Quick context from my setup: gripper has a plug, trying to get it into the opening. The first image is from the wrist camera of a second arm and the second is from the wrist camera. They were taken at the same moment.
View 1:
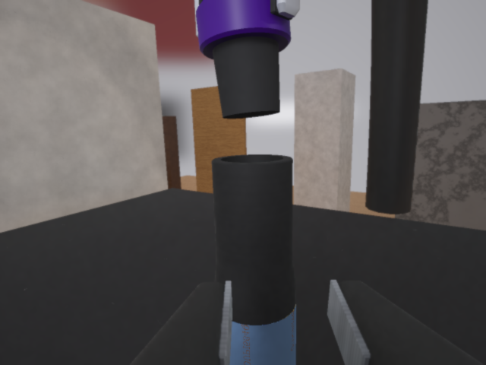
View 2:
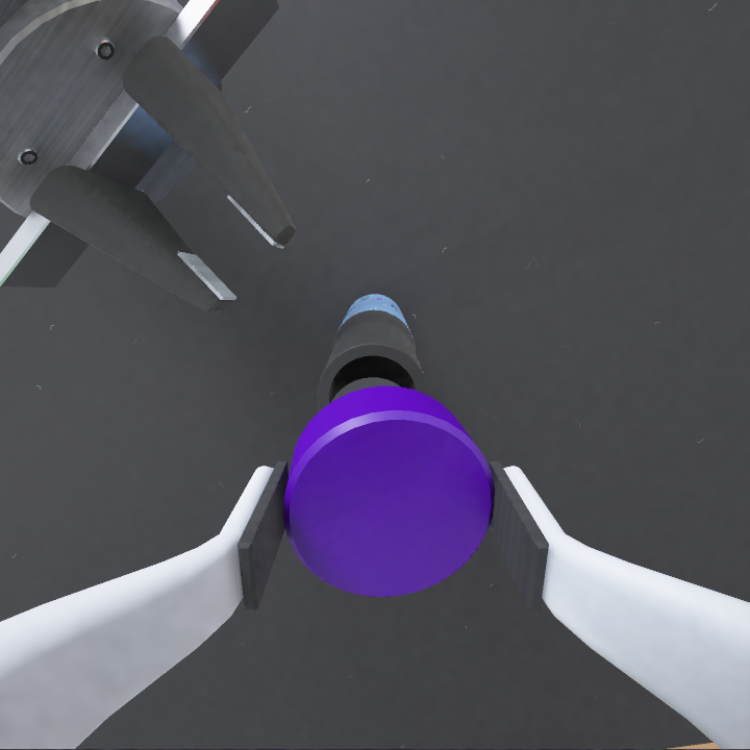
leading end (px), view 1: (251,115)
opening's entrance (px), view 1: (252,158)
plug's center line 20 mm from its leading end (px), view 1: (246,58)
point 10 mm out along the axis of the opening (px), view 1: (251,131)
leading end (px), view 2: (371,420)
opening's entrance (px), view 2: (372,398)
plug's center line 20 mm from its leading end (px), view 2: (380,461)
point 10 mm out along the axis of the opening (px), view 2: (372,411)
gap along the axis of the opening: 16.0 mm
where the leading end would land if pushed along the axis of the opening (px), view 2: (372,398)
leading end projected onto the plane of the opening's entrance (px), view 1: (252,158)
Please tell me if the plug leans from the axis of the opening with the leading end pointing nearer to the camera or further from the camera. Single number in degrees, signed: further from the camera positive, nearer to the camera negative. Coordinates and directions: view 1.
-4
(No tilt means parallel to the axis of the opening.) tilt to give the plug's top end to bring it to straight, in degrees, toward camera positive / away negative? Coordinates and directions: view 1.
+4°
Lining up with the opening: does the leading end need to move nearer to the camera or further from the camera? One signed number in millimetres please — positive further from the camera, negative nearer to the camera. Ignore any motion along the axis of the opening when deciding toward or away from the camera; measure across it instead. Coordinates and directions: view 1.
0.1
